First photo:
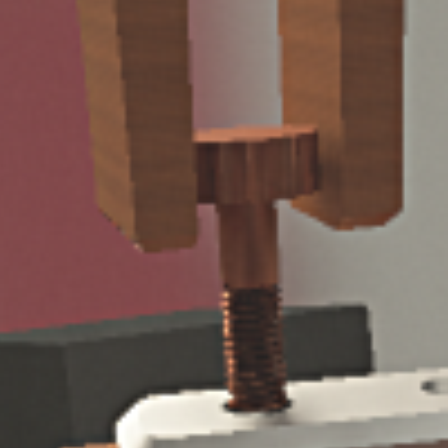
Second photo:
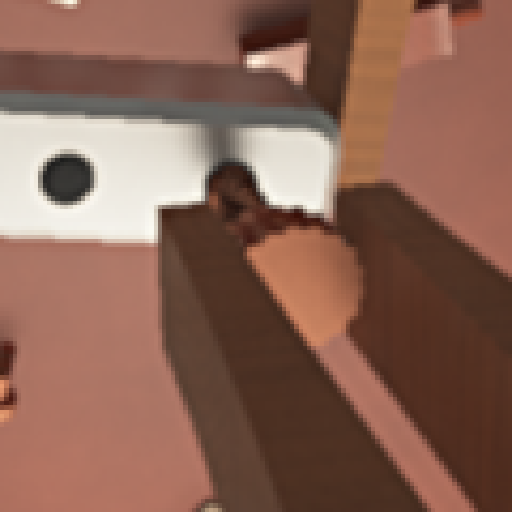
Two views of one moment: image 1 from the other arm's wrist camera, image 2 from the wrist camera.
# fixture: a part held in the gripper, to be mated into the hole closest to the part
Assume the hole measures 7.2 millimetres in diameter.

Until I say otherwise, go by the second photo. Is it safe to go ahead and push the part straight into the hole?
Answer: Yes. It's lined up and straight, so push it straight in.
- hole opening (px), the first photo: (257, 404)
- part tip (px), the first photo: (258, 403)
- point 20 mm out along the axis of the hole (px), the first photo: (245, 206)
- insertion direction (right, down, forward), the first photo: [0.07, 0.98, 0.18]
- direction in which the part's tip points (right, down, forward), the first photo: [0.07, 0.98, 0.18]
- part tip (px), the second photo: (230, 186)
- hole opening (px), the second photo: (230, 187)
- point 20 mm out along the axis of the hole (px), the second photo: (277, 260)
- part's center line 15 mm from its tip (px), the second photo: (264, 240)
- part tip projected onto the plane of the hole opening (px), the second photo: (230, 186)
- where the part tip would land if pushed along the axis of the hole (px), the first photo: (258, 404)
